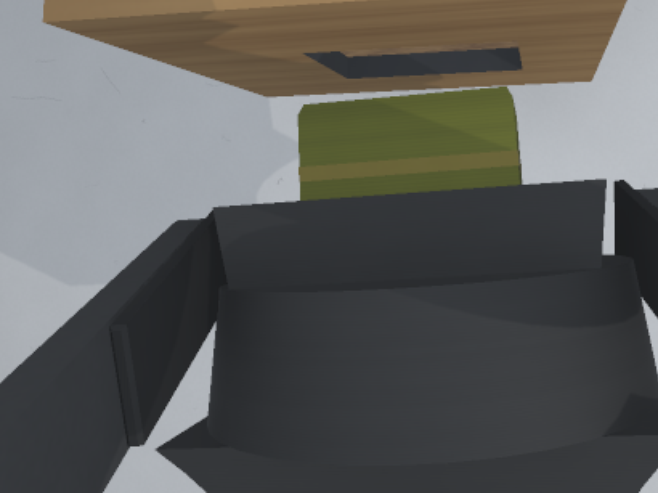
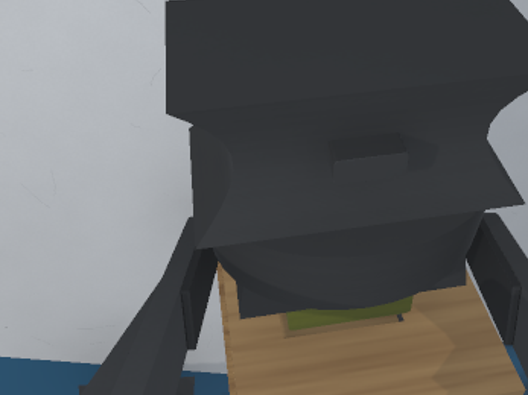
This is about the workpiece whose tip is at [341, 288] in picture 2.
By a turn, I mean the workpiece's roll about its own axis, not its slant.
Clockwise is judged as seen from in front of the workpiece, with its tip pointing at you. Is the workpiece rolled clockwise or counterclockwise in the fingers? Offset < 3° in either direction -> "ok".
clockwise
